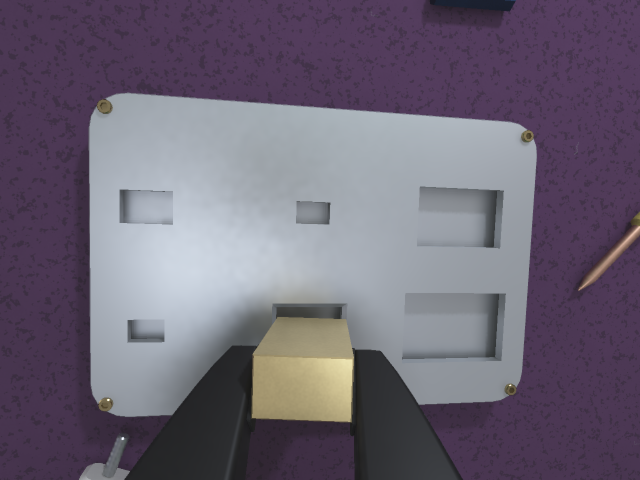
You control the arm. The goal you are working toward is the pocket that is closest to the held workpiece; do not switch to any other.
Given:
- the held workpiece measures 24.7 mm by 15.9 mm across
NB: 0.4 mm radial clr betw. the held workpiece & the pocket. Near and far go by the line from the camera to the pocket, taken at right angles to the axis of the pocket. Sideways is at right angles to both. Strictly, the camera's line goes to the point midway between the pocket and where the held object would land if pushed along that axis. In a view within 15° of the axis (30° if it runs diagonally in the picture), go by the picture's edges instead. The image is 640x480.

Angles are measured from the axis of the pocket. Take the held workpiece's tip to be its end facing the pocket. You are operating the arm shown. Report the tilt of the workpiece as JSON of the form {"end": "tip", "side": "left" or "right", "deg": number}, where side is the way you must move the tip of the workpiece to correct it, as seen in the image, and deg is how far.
{"end": "tip", "side": "left", "deg": 8}
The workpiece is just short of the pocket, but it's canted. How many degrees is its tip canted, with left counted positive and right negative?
-8°
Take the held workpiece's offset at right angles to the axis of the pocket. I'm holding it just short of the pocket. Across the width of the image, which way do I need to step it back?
To the right.
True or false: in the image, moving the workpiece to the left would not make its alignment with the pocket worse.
False
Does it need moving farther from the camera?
No.
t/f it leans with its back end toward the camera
true
